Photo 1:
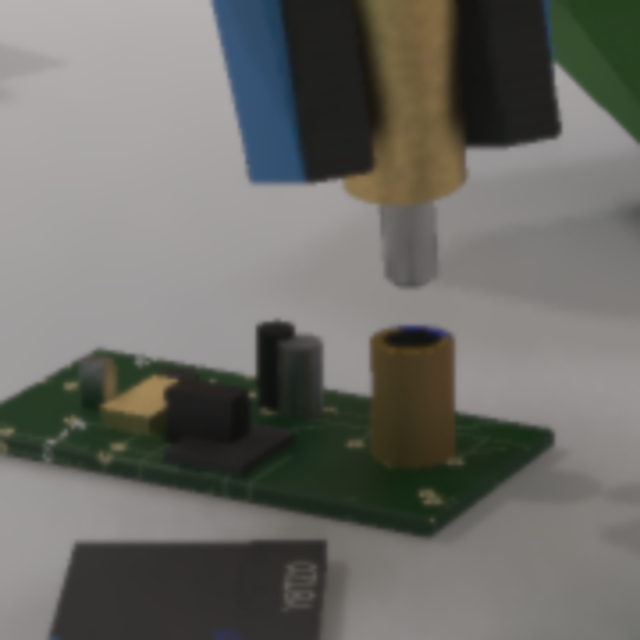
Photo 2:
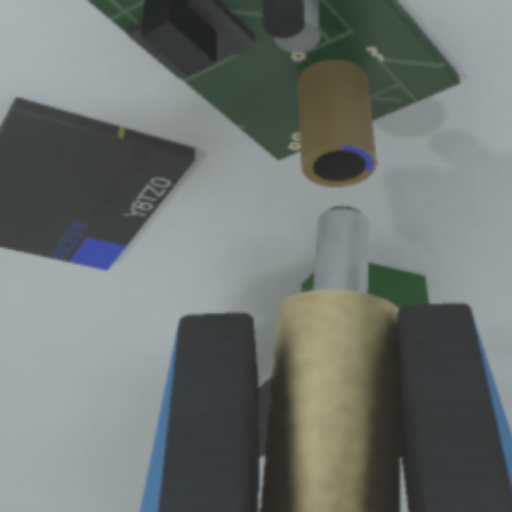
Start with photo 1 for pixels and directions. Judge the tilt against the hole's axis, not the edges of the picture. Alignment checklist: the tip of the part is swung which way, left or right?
right

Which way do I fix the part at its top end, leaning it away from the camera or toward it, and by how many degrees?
Away from the camera, 8°

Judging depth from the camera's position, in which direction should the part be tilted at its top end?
Away from the camera's position

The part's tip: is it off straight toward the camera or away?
Away, by 8°.
